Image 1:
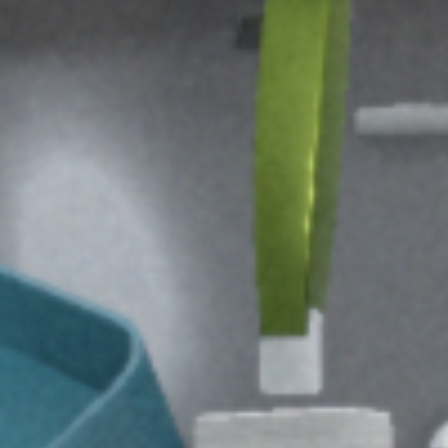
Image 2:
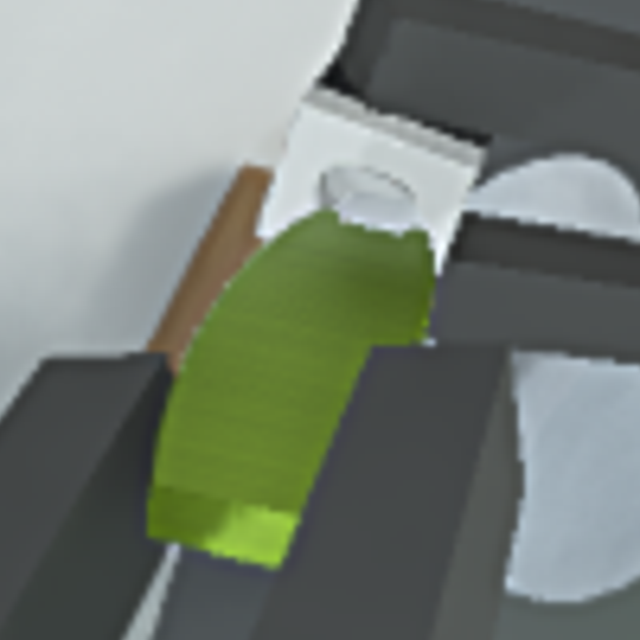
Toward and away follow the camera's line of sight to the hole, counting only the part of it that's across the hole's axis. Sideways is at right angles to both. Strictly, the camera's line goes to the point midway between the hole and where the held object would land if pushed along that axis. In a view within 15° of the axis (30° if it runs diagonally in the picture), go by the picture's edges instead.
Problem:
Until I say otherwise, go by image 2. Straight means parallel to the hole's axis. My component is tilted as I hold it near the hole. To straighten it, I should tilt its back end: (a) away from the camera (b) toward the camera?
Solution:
a

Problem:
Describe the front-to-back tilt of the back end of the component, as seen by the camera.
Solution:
Leaning toward the camera

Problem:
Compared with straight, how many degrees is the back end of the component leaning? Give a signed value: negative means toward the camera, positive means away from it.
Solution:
-2°

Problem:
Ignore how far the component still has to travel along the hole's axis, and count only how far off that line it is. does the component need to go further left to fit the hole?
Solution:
yes

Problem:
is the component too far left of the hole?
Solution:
no

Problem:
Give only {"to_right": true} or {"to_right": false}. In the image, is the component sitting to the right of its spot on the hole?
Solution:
{"to_right": true}

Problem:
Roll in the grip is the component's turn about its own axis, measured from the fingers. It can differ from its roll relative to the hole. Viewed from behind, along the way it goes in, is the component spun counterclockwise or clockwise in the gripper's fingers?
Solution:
clockwise

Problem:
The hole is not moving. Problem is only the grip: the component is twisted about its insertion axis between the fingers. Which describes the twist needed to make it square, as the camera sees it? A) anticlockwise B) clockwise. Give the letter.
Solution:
A

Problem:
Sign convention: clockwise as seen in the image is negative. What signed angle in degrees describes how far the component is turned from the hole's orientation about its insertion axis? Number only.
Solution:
9

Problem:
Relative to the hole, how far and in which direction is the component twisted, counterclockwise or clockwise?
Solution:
It's twisted 9° counterclockwise.

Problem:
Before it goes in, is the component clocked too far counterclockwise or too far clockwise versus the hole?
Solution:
counterclockwise
